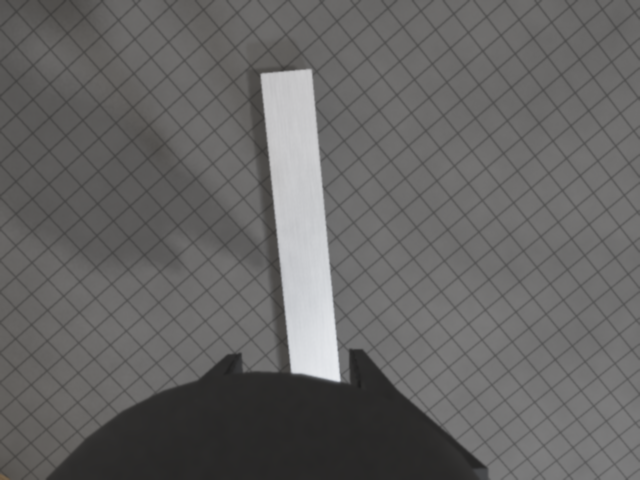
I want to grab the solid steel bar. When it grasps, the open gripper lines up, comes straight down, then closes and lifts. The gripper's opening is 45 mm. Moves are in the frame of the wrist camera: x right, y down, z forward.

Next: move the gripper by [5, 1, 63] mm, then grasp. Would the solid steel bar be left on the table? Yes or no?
Yes
